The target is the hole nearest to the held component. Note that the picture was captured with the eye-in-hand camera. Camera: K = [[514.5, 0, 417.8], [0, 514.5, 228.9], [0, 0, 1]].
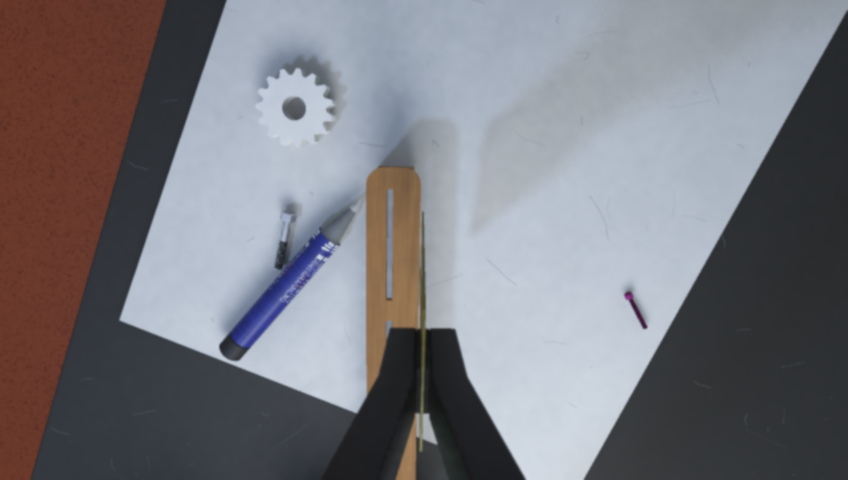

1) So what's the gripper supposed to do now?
Tilt the held component's rear end 9.9° toward the top of the picture, pivoting on its tip. Move the held component 15.8 mm to the left and 6.1 mm toward the top of the picture. Then guide it straight in.

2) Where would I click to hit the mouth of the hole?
(389, 245)

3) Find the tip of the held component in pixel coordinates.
(421, 266)

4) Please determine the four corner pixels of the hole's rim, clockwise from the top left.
(387, 189), (392, 189), (391, 299), (386, 299)

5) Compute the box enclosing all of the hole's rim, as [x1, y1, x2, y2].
[386, 189, 392, 299]

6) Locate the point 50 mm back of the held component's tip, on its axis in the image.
(422, 323)

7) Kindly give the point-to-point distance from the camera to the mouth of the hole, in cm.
25.4 cm

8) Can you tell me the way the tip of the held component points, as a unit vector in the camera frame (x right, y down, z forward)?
[0.00, -0.36, 0.93]

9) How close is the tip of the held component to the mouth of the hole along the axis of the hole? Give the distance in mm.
Hard to tell from nearly end-on: about 8 to 34 mm. A look from the side would help.

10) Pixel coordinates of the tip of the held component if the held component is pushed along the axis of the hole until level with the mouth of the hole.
(421, 257)
